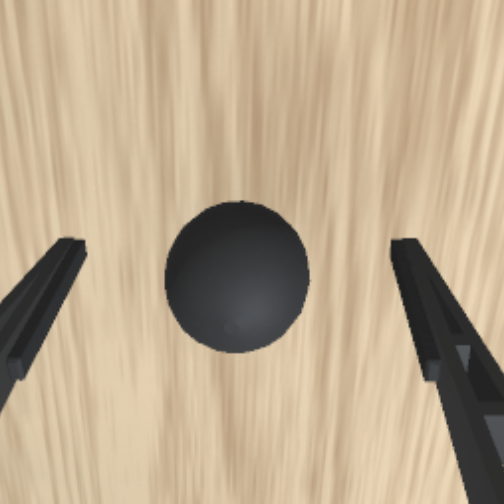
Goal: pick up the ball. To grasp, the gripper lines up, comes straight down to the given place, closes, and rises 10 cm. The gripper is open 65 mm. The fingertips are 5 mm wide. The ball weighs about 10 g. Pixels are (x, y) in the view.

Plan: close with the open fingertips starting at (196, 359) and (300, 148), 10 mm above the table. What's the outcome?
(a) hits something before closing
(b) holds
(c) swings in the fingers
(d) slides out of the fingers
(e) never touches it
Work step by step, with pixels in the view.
Way in: clear.
The fingers overlap it by 22 mm from their tips.
Width at the pads: 31 mm
Once gripped, the pads press on it head-on.
Weight: about 10 g
Center of mass: (237, 274), 1 mm horizontally from the middle of where it's gripped
The pads can hold that.
Answer: b
